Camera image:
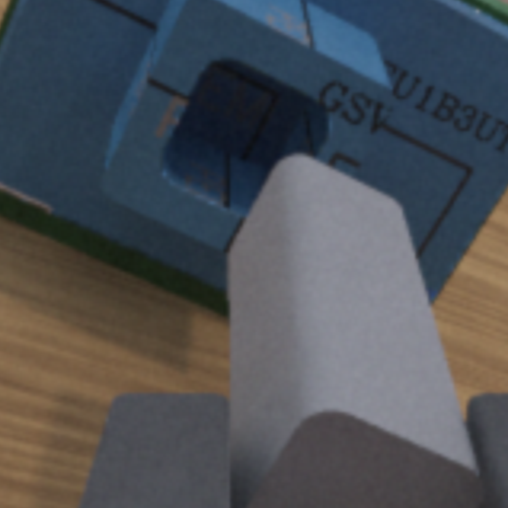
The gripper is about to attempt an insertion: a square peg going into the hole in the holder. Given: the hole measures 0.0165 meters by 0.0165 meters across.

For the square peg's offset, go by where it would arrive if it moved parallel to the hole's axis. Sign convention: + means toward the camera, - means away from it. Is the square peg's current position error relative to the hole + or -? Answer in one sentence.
The error is -.
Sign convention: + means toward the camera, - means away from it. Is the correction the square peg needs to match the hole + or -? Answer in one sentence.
The correction is +.
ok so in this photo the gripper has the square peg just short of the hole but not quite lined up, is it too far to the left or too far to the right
too far to the right
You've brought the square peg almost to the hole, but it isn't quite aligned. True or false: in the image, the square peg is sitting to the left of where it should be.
False
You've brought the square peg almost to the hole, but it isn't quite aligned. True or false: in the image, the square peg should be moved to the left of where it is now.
True
